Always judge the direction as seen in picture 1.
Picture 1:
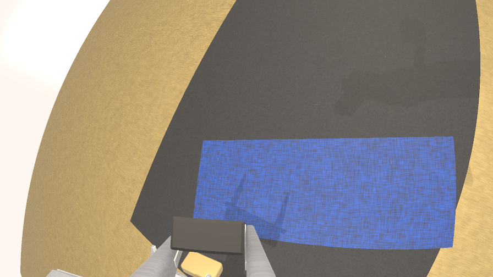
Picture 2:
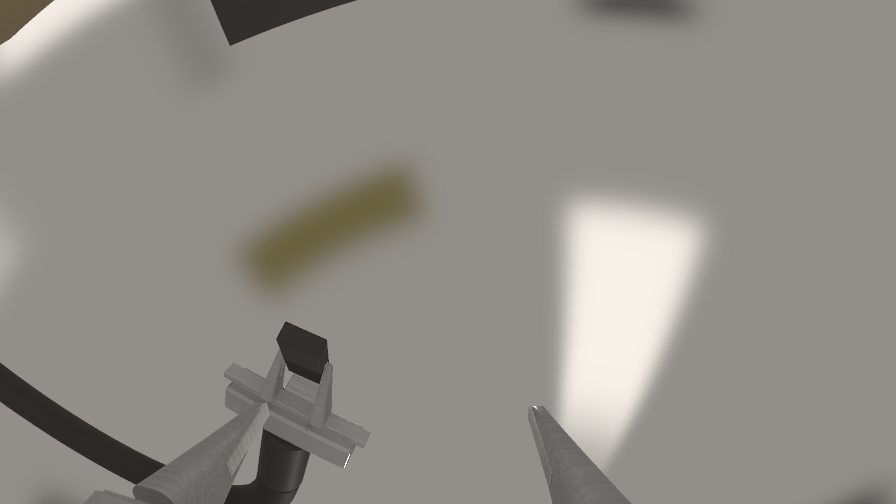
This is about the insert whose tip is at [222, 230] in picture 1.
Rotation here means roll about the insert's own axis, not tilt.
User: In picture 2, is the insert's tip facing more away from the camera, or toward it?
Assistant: Toward

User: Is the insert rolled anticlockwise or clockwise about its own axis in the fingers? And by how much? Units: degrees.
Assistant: Clockwise, 2.7°

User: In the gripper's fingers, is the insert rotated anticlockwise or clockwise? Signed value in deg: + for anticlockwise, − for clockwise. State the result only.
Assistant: -2.7
